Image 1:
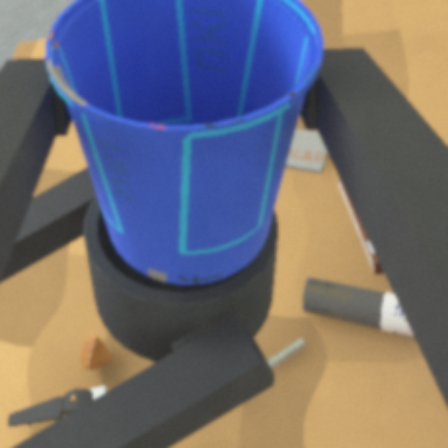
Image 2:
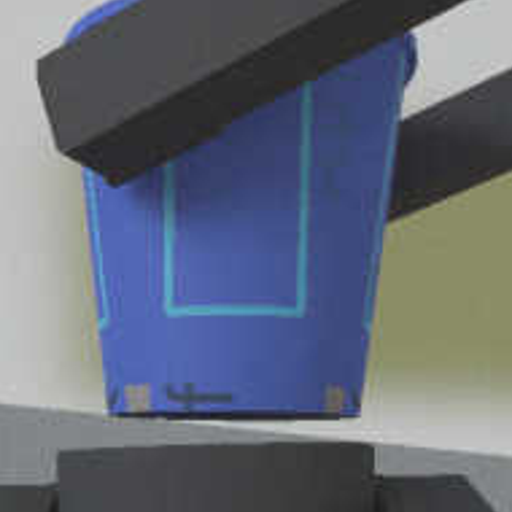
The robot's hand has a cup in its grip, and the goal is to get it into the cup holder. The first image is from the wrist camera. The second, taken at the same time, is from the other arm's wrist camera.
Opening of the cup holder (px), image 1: (180, 221)
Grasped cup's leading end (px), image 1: (188, 215)
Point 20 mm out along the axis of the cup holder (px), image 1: (178, 166)
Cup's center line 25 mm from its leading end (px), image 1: (185, 145)
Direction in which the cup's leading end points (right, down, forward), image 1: [0.06, 0.78, 0.62]
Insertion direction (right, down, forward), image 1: [0.06, 0.80, 0.59]
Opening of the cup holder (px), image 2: (214, 448)
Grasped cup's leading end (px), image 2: (232, 416)
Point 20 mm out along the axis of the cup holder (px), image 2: (211, 325)
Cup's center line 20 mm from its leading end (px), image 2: (234, 293)
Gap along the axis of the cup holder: 5 mm
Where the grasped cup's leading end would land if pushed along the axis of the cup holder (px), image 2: (233, 447)
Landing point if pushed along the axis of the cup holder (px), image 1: (188, 228)

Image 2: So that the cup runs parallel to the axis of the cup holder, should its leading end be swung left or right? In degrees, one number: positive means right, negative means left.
+2

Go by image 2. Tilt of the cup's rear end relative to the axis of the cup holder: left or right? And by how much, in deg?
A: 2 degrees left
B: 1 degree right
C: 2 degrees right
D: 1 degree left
C

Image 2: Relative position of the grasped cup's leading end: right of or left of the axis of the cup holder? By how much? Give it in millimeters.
3 mm right

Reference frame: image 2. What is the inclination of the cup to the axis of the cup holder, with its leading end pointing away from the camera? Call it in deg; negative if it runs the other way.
+1

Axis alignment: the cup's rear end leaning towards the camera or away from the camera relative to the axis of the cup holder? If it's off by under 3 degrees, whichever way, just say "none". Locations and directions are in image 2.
none

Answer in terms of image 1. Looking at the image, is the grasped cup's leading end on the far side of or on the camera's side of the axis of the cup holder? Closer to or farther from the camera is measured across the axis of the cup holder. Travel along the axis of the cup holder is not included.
Camera's side

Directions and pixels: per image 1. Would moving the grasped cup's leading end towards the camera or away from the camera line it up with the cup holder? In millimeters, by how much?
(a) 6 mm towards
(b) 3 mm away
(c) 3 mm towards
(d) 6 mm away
b
